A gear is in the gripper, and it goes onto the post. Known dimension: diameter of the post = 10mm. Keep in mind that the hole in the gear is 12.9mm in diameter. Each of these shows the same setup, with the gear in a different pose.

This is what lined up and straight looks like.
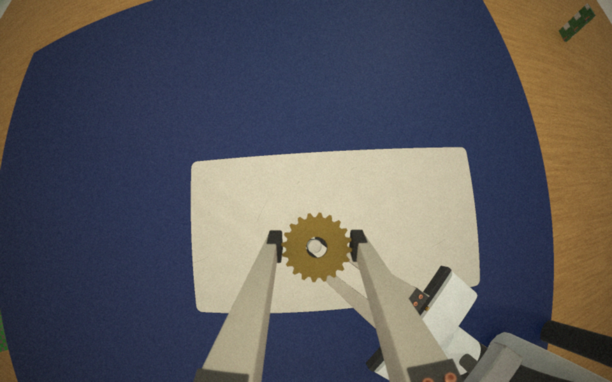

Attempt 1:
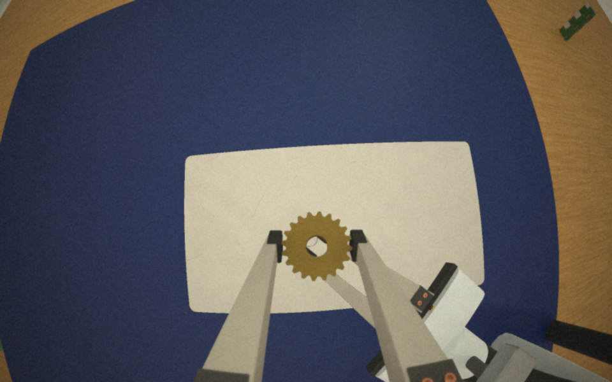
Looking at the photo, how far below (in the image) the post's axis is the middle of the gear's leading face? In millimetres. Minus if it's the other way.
4.9
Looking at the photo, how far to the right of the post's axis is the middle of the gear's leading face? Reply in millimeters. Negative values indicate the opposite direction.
3.9
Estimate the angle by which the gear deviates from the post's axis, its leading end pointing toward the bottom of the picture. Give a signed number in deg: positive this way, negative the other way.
6
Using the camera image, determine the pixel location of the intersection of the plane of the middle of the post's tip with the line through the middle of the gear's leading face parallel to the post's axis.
[316, 246]
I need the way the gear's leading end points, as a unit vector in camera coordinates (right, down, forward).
[0.05, 0.30, 0.95]

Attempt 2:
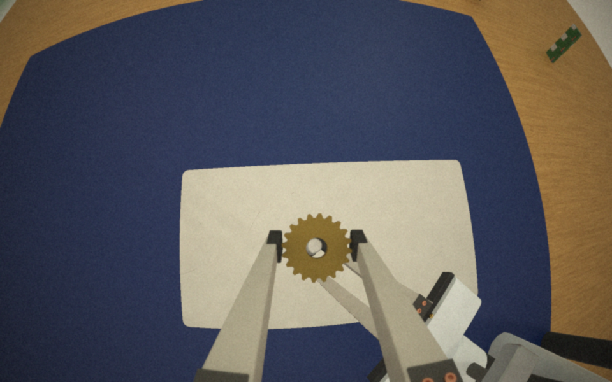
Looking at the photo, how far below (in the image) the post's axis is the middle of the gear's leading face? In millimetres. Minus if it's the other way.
2.1
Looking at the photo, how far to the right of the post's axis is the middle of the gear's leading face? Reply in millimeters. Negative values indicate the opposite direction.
0.1
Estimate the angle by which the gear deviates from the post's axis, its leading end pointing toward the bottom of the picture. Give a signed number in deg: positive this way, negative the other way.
-9
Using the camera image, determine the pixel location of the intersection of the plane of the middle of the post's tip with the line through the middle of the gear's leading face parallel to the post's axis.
[314, 248]
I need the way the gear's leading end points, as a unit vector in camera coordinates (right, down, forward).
[0.00, 0.13, 0.99]

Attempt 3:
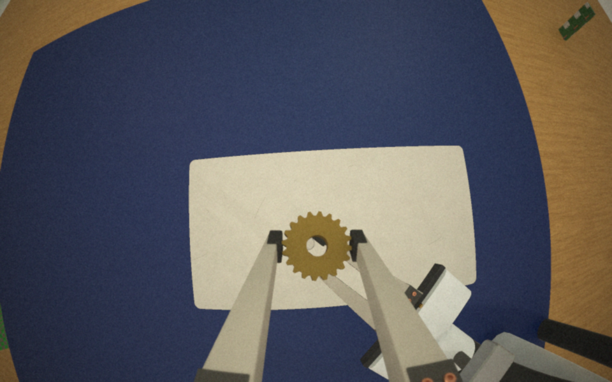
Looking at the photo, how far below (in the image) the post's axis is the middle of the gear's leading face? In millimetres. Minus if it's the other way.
1.7
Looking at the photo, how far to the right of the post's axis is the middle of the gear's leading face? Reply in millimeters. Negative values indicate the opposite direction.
4.6
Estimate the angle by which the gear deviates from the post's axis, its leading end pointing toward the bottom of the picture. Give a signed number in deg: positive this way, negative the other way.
8
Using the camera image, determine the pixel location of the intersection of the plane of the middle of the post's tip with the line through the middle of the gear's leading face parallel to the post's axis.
[314, 245]
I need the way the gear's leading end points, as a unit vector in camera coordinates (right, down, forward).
[-0.06, 0.32, 0.94]

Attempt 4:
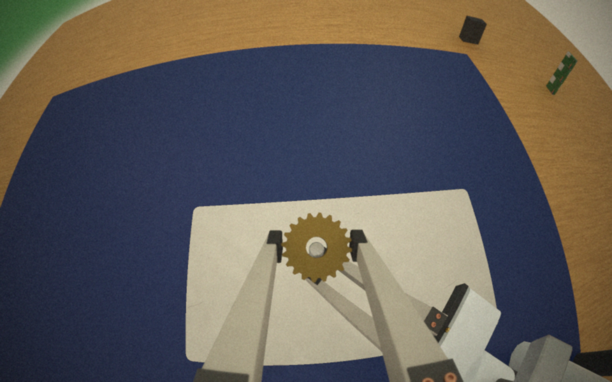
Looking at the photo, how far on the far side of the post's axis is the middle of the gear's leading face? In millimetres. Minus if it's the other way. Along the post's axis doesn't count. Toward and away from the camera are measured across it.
-1.9
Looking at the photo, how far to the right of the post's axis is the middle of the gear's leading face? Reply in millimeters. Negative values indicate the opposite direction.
-0.2
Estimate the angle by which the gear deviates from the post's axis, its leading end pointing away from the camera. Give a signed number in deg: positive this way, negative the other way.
18
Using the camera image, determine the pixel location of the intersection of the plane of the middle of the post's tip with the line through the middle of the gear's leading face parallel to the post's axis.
[315, 251]
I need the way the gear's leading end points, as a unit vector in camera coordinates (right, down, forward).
[0.00, 0.19, 0.98]

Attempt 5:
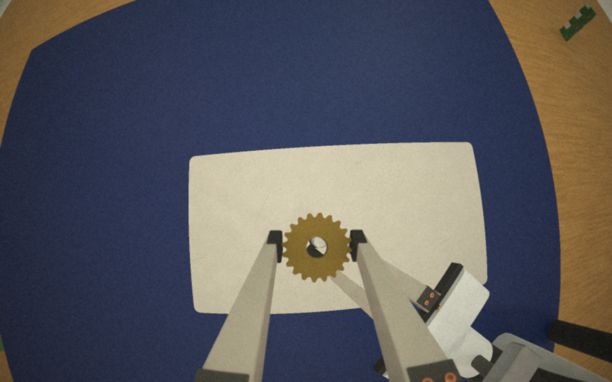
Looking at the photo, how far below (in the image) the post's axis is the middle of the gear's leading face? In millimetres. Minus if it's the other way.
4.2
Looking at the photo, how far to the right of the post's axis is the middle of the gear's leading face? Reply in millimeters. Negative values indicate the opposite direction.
-3.4
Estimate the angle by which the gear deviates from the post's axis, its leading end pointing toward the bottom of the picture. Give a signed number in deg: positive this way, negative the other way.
-1
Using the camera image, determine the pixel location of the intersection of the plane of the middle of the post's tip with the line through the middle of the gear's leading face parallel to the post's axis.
[315, 247]
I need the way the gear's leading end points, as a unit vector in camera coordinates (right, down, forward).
[-0.05, 0.18, 0.98]

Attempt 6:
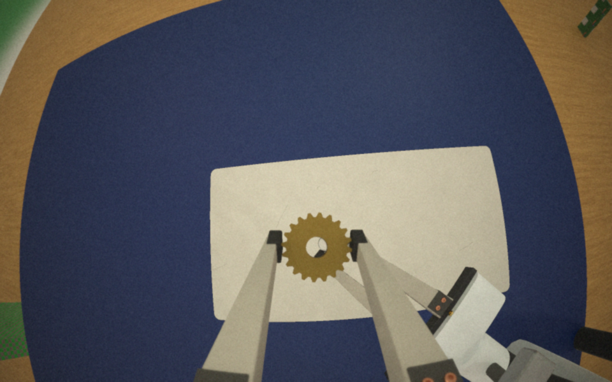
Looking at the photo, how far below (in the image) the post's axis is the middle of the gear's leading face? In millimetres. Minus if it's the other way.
3.0
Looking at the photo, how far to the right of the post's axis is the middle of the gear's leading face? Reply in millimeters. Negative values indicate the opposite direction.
-5.1
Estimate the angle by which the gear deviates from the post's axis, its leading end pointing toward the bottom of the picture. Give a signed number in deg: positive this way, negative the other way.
-3
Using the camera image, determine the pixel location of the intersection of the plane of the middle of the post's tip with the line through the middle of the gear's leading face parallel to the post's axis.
[317, 247]
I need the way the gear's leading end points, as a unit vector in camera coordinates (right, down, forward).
[0.00, 0.19, 0.98]

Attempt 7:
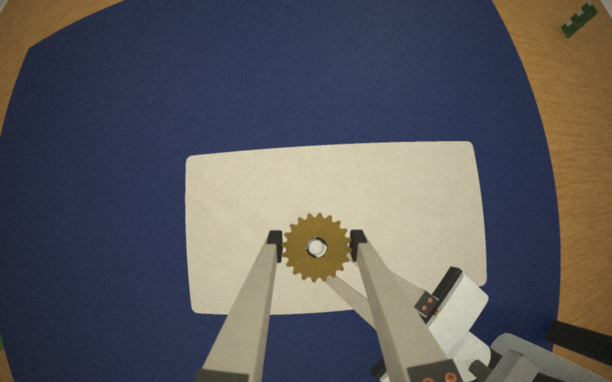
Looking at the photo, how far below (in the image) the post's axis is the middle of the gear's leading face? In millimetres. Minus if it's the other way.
-0.1
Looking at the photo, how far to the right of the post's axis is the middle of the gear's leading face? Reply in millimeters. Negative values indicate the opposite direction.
0.0
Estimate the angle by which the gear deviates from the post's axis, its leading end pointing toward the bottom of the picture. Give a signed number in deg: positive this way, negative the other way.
0
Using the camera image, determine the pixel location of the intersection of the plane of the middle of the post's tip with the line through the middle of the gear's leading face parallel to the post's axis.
[316, 246]
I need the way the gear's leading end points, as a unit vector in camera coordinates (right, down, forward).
[-0.01, 0.18, 0.98]
